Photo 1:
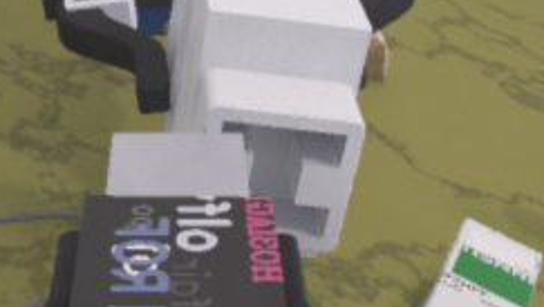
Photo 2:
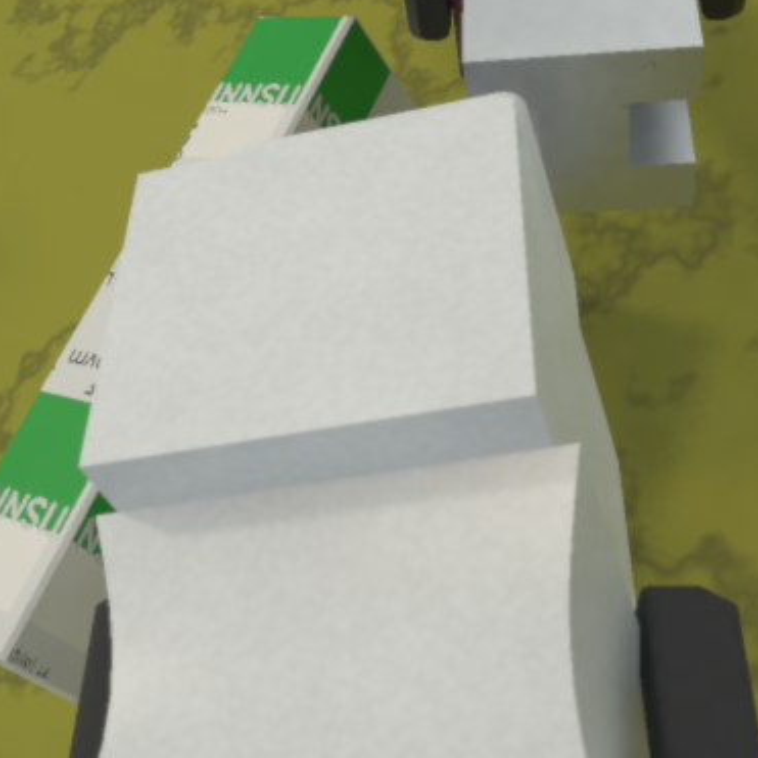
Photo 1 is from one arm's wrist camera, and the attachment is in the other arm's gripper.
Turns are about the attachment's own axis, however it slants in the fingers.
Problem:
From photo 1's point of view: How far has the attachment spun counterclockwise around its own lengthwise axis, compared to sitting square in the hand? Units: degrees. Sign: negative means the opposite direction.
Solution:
-15
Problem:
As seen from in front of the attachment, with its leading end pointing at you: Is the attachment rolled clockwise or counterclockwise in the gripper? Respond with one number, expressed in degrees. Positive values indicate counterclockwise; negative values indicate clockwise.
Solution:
-15
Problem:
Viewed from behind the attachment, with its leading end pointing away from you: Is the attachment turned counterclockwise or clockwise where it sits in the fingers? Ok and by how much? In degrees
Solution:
15° counterclockwise
